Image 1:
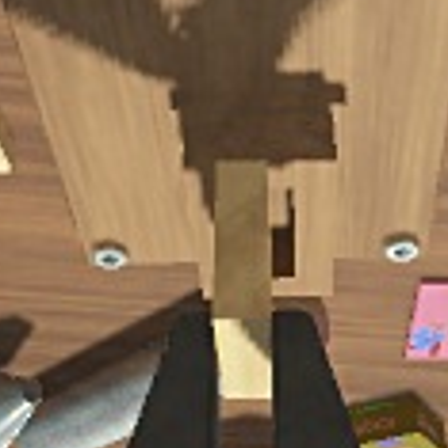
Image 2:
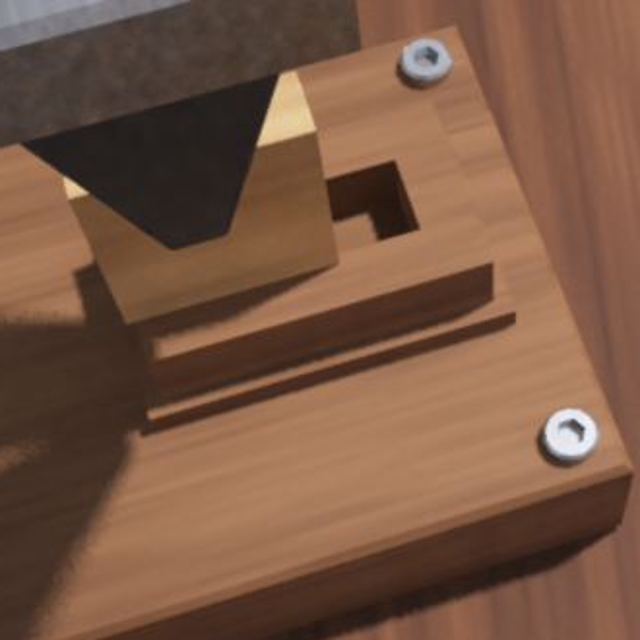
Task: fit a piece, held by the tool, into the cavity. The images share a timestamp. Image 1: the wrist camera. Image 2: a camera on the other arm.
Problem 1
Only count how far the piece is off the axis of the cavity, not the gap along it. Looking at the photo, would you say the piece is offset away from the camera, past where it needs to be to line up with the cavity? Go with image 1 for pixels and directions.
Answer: No
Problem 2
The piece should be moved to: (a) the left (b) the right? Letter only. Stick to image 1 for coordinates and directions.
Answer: b
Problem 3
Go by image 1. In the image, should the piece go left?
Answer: No
